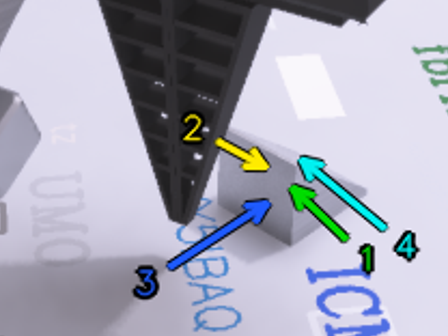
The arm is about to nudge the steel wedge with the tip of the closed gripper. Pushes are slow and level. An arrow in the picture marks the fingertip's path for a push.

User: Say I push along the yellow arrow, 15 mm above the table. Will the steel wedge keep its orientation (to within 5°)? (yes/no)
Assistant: yes
